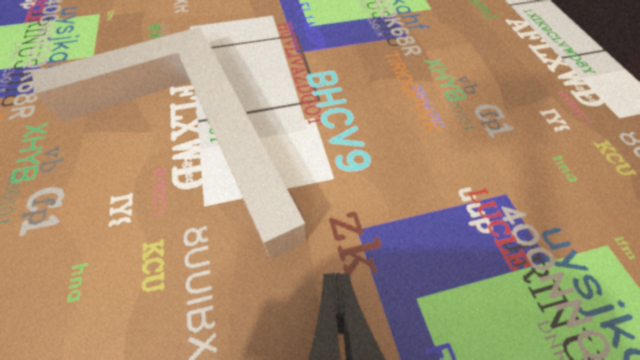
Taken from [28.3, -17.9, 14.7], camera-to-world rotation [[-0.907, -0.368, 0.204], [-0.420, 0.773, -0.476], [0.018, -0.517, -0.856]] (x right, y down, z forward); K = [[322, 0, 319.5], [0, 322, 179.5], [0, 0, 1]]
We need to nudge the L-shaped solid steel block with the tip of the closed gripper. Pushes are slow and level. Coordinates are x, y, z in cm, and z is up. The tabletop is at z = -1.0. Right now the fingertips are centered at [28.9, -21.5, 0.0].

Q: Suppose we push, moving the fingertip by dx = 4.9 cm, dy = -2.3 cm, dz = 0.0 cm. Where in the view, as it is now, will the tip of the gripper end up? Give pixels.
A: [265, 198]

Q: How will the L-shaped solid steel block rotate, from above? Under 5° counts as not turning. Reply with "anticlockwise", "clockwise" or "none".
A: none
